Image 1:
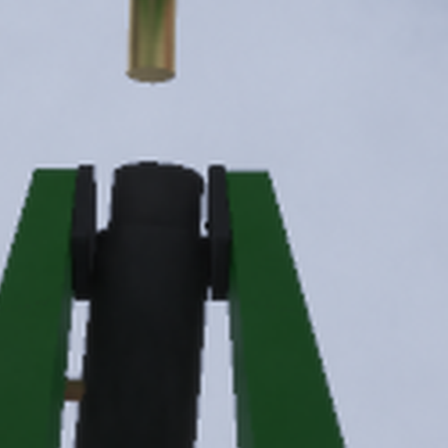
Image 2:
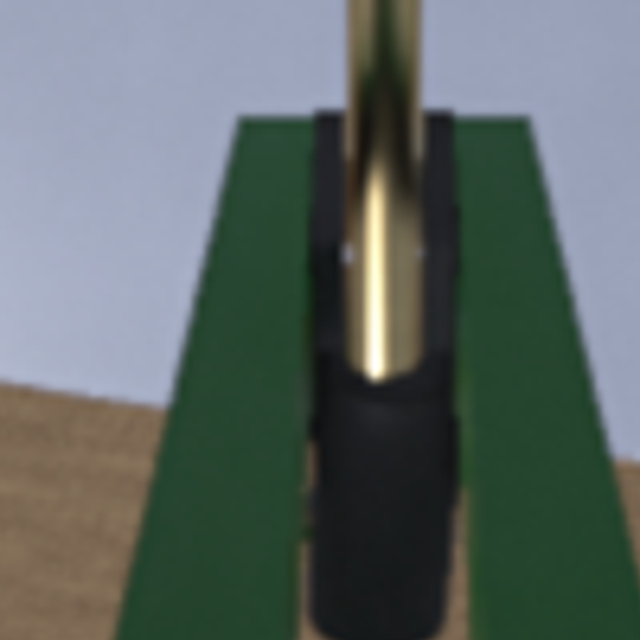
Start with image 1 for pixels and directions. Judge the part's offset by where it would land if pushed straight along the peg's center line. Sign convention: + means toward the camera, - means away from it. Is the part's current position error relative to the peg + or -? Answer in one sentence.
The error is -.
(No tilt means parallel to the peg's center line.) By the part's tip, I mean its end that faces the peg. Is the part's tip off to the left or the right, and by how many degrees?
The right, 2.8°
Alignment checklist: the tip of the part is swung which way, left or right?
right
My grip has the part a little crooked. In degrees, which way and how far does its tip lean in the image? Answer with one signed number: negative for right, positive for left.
-2.8°
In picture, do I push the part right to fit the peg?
No
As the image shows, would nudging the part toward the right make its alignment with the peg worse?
Yes
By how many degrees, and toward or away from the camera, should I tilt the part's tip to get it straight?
2.6 degrees, toward the camera.
